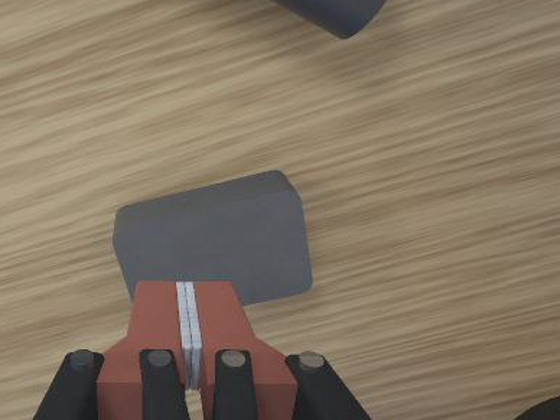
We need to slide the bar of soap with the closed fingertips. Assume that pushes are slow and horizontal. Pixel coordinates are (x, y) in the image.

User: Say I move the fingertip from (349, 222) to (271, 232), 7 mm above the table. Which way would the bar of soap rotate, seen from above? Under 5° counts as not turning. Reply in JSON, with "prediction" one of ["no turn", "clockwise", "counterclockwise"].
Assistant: {"prediction": "no turn"}
